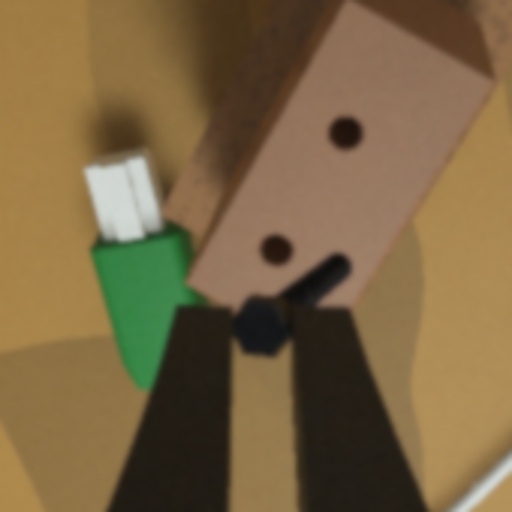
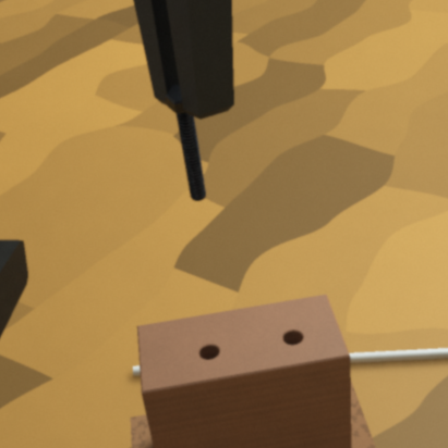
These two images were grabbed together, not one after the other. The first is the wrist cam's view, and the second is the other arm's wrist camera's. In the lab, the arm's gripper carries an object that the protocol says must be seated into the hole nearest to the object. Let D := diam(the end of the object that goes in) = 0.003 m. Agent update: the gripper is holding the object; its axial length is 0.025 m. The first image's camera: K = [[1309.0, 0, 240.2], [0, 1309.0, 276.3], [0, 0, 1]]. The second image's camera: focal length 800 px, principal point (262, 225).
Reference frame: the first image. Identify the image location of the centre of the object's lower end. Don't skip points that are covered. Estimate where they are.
(338, 266)

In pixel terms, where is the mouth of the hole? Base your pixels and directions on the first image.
(345, 133)

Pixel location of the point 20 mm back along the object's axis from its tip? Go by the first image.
(276, 315)

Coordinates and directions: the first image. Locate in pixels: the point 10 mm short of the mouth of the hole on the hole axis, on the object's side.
(341, 156)

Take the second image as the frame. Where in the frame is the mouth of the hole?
(209, 351)

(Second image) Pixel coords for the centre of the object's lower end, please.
(198, 195)

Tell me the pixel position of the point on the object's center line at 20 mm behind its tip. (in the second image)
(184, 114)

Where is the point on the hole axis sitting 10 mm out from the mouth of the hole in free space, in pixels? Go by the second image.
(203, 315)

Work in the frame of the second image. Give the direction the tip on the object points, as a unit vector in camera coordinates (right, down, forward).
[0.05, 0.65, 0.76]

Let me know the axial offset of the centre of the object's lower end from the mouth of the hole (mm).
36.7 mm

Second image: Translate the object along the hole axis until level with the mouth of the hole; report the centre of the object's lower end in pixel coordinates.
(218, 341)

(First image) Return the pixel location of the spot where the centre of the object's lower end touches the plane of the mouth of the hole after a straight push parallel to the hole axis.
(353, 158)

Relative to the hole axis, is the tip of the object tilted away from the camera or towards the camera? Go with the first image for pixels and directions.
away

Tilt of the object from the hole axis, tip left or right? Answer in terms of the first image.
right

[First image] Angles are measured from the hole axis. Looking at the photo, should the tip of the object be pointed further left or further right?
It should be pointed further left.

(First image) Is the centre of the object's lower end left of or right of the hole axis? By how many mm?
right, 1.4 mm

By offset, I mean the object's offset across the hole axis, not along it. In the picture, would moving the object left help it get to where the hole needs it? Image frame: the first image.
Yes

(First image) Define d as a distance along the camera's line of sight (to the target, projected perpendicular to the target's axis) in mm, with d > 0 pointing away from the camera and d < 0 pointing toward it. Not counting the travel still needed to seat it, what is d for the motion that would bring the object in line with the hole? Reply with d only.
-3.1
